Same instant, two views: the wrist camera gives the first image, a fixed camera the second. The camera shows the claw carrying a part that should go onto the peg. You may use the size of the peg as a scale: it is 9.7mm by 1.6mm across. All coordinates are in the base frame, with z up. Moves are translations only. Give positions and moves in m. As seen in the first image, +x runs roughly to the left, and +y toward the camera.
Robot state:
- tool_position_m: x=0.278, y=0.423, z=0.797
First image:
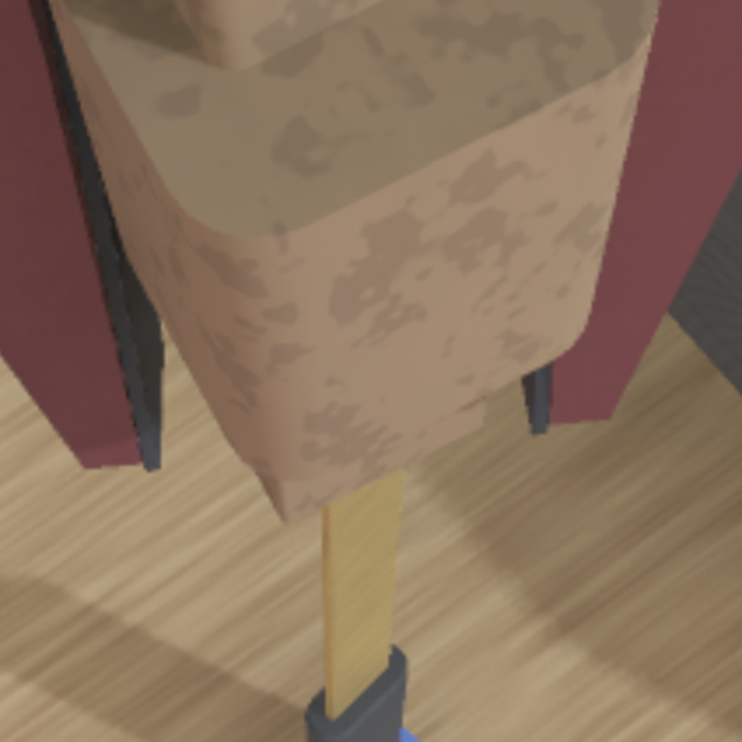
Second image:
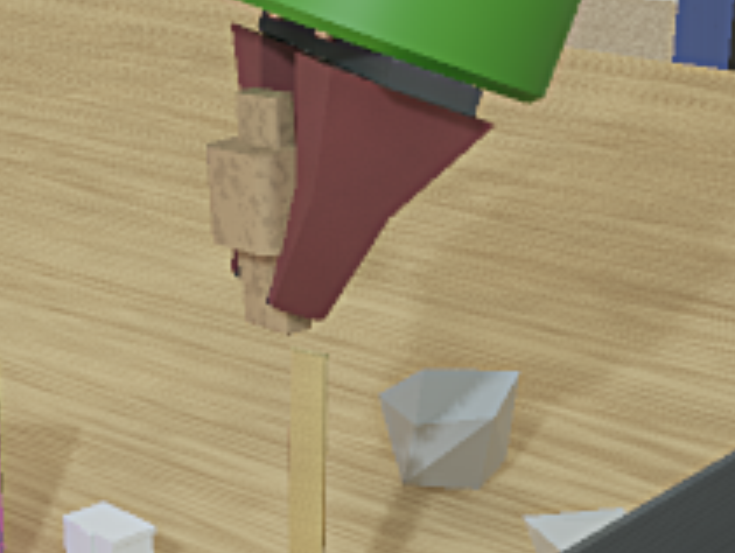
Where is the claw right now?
x=0.278, y=0.423, z=0.797

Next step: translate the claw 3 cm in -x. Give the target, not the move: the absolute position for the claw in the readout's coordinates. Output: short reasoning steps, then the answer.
Now at x=0.278, y=0.423, z=0.797
Move by x=-0.030, y=0.000, z=0.000
x: 0.278 - 0.030 = 0.248
y: 0.423 + 0.000 = 0.423
z: 0.797 + 0.000 = 0.797
Answer: x=0.248, y=0.423, z=0.797
